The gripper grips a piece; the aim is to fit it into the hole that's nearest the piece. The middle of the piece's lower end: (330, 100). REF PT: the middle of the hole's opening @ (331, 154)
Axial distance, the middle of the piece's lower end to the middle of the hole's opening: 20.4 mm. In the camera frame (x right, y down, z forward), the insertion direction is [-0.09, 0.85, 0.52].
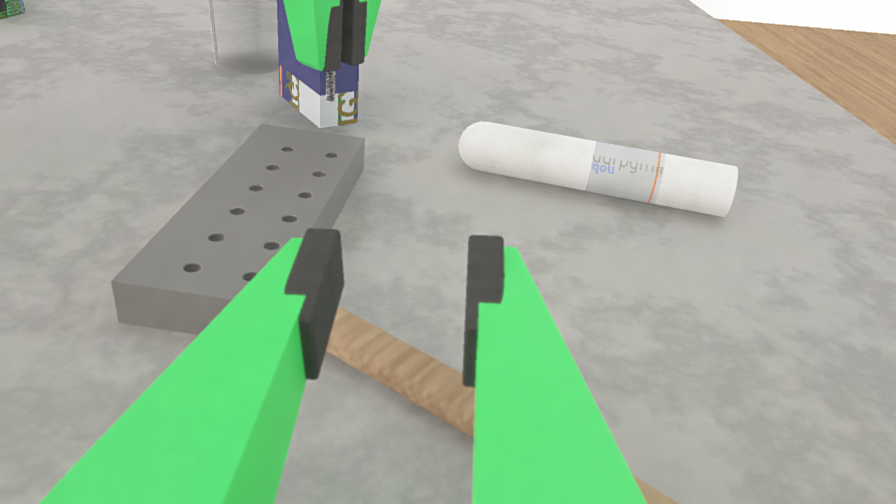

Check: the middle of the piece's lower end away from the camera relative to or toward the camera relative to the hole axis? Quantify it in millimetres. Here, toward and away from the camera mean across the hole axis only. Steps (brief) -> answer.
Leading end at (330, 100), hole at (331, 154)
Gap along the axis ≈ 20.4 mm
Pushed straight in, it lands at (329, 158)
Its miss has a component of 3.4 px toward the camera
Scale that way ≈ 1.23 px/mm
Offset = 3.4 / 1.23 = 2.8 mm
Answer: toward, 2.8 mm
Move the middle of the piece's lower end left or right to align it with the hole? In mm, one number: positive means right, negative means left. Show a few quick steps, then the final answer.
Leading end at (330, 100), hole at (331, 154)
Gap along the axis ≈ 20.4 mm
Pushed straight in, it lands at (329, 158)
Its miss has a component of 1.3 px left
Scale that way ≈ 2.98 px/mm
Offset = 1.3 / 2.98 = 0.4 mm
Answer: 0.4
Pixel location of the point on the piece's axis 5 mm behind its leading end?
(330, 85)
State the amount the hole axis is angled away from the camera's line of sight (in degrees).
66°
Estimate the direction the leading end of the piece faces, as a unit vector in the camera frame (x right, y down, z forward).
[-0.11, 0.84, 0.52]
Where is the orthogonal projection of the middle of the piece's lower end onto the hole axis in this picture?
(331, 97)
